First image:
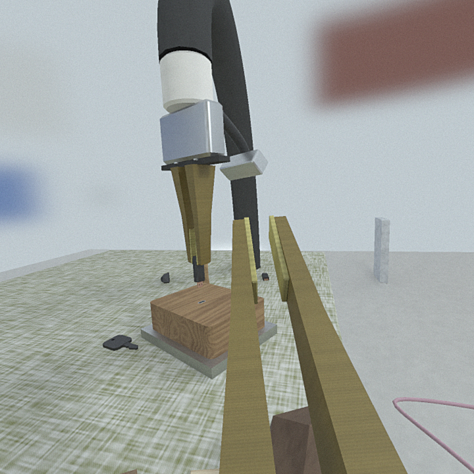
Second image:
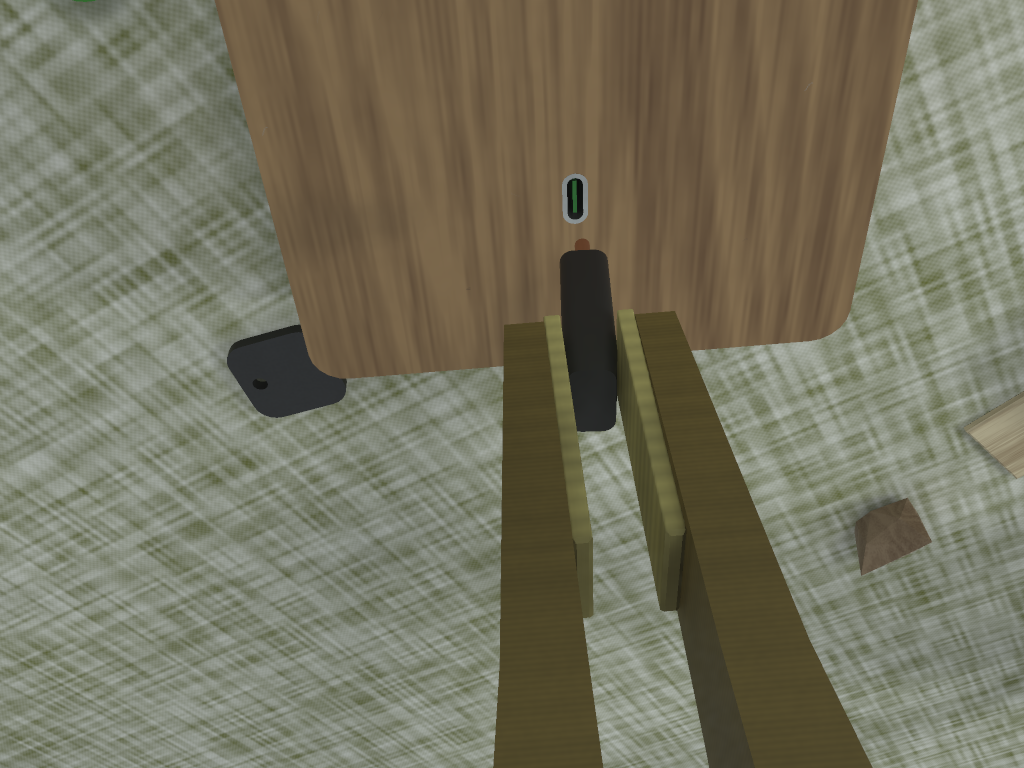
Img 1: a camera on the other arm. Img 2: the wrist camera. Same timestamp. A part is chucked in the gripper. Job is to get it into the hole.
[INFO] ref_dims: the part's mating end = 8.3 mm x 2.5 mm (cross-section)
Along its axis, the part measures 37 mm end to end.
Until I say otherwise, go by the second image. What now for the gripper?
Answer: Tilt the part's tail end 4 deg to the right and 4 deg further from the camera, pivoting on its tip. Move the part 0.7 mm to the right. Then guide it straight in.
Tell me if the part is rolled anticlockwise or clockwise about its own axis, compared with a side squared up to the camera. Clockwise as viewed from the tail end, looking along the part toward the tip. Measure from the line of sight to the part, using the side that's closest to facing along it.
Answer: Clockwise
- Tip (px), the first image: x=200, y=287
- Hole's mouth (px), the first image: x=201, y=301
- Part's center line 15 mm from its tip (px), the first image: x=199, y=274
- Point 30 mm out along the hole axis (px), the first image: x=200, y=277
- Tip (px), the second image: x=582, y=259
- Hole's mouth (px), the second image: x=575, y=199
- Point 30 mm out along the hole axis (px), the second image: x=594, y=297
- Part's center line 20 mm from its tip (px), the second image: x=587, y=328
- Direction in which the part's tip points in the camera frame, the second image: [0.02, -0.63, 0.78]
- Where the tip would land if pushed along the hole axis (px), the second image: x=571, y=201
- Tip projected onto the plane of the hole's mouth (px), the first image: x=201, y=301
